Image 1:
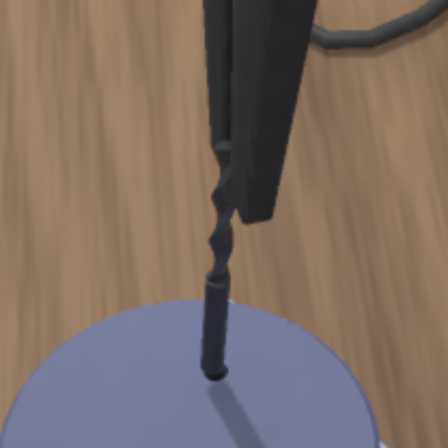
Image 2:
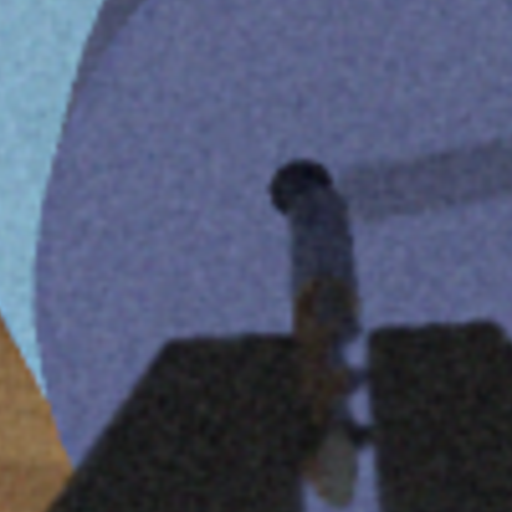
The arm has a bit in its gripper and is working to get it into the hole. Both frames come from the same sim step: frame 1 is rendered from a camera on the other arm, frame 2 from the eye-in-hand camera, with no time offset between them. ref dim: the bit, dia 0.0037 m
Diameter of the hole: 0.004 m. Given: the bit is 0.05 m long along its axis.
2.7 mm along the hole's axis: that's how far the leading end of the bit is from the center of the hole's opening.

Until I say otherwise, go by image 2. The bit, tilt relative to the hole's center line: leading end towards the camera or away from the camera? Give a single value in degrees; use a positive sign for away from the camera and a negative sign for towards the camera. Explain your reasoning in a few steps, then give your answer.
If it were straight, the bit would be seen about 18° from end-on
It's seen about 13° from end-on
Its tail end leans 18 - 13 = 5° towards the camera, so its leading end points away from the camera
Answer: 5
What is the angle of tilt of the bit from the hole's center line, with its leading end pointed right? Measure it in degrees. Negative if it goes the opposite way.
0
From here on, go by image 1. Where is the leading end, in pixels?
(212, 367)
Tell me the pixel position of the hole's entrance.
(215, 371)
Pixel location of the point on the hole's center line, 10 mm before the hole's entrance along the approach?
(213, 333)
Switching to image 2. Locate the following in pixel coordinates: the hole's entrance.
(302, 190)
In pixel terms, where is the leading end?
(318, 214)
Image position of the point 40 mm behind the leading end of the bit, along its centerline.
(333, 405)
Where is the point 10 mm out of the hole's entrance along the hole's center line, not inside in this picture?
(303, 241)
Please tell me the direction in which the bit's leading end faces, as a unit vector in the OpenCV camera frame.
[-0.06, -0.19, 0.98]
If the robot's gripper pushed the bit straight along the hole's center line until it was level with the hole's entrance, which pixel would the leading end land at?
(317, 201)
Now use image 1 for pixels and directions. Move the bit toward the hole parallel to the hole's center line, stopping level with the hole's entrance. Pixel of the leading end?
(212, 376)
